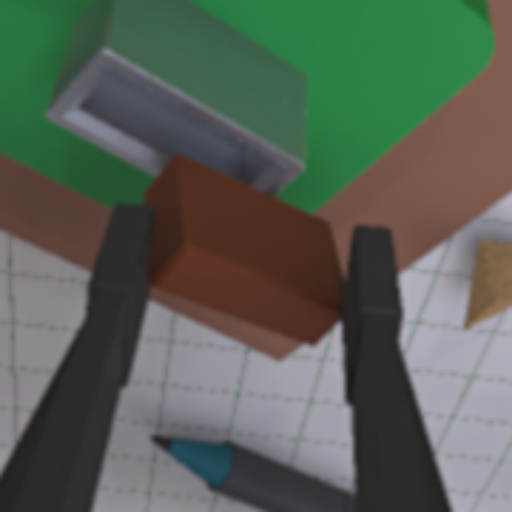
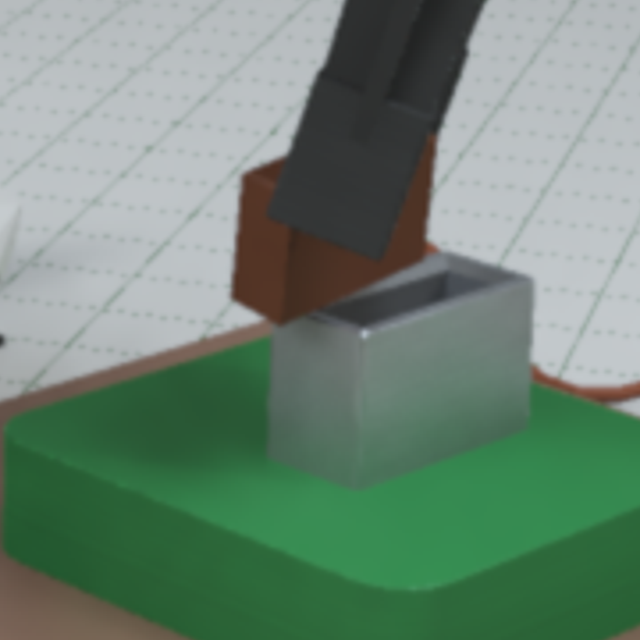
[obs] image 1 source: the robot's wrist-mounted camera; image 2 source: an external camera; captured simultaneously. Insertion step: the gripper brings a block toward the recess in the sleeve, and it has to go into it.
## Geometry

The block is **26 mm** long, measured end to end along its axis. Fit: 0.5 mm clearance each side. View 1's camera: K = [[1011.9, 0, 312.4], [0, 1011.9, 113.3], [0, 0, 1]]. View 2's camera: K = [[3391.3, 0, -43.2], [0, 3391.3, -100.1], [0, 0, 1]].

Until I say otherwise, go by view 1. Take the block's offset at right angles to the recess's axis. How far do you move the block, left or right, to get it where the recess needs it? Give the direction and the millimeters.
13.7 mm left
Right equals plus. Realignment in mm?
-13.7 mm
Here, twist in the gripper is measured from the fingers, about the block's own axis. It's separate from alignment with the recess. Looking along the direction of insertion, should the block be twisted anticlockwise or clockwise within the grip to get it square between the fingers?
anticlockwise
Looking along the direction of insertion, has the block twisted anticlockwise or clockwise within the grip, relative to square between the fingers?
clockwise
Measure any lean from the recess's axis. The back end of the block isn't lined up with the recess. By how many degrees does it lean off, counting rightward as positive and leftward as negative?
+10°
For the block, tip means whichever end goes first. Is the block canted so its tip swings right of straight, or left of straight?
Left
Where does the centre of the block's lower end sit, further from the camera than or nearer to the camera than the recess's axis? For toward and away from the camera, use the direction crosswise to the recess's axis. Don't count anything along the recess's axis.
further
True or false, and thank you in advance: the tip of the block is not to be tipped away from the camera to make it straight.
True
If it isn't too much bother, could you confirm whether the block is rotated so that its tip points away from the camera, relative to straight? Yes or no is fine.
Yes
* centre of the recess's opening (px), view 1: [177, 143]
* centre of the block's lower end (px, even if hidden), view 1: [238, 205]
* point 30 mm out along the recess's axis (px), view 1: [157, 260]
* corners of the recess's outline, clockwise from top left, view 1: [109, 75], [276, 169], [238, 203], [75, 115]
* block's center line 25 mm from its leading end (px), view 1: [253, 297]
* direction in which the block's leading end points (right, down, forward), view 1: [-0.16, -0.61, 0.78]
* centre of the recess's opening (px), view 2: [405, 289]
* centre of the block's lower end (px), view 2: [327, 283]
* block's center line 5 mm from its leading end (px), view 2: [330, 259]
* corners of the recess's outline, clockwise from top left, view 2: [305, 303], [447, 259], [503, 276], [361, 321]
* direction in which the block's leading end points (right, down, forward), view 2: [-0.05, 0.92, 0.39]
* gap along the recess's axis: 4.0 mm
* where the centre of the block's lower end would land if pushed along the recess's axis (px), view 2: [327, 305]
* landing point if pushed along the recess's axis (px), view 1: [240, 191]
